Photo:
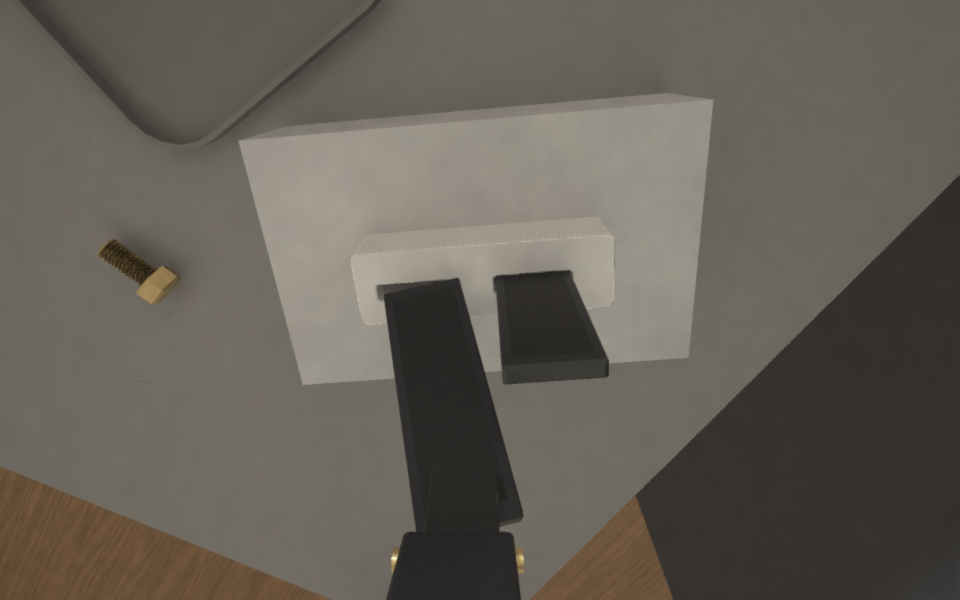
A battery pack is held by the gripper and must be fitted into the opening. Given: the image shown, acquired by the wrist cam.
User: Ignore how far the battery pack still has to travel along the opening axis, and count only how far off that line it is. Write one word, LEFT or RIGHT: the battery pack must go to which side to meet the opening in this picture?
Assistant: LEFT
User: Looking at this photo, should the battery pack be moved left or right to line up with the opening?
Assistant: It should be moved left.
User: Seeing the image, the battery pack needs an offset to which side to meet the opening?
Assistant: The left
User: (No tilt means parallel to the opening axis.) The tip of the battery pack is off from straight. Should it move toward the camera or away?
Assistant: away
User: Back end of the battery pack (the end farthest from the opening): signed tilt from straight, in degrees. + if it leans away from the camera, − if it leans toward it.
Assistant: 21°
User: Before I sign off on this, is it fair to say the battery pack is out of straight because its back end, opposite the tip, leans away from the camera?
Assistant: Yes
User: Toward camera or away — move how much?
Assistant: 3 mm away from the camera.
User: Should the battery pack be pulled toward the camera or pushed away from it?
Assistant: pushed
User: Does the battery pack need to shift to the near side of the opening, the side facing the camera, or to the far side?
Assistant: far
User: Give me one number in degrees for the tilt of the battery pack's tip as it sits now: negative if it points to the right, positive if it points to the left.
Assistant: +19°
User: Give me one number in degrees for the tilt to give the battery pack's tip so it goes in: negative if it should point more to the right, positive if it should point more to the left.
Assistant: -19°
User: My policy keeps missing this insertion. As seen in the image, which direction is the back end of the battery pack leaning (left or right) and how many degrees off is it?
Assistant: Right, 19 degrees
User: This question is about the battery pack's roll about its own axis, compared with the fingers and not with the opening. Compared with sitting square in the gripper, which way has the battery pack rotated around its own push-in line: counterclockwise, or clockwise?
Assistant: It has rotated counterclockwise, by 11 degrees.
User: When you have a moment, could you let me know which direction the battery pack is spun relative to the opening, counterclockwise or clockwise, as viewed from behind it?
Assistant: Counterclockwise
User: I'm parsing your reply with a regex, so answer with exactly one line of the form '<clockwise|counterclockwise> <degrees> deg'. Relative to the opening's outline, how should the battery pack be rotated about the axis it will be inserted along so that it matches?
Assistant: clockwise 3 deg
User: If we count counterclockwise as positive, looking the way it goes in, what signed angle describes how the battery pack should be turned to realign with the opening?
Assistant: -3°
